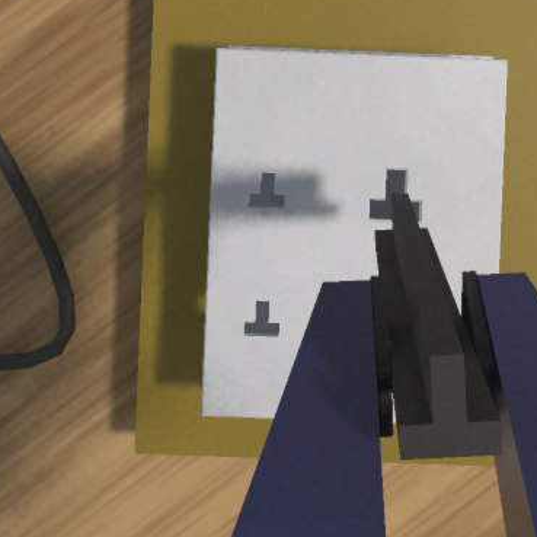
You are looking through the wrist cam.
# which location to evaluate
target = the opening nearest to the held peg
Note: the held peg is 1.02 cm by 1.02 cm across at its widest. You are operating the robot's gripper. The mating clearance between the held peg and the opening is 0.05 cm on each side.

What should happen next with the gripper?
Twist the held peg 4.9° clockwise, as seen from its back end. Then slide it straight in.

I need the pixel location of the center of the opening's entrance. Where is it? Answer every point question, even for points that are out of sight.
(395, 195)

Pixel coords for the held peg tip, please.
(400, 220)

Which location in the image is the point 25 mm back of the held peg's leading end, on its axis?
(408, 250)

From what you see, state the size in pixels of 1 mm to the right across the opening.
4.5

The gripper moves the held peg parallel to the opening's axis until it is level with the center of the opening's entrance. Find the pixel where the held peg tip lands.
(393, 194)
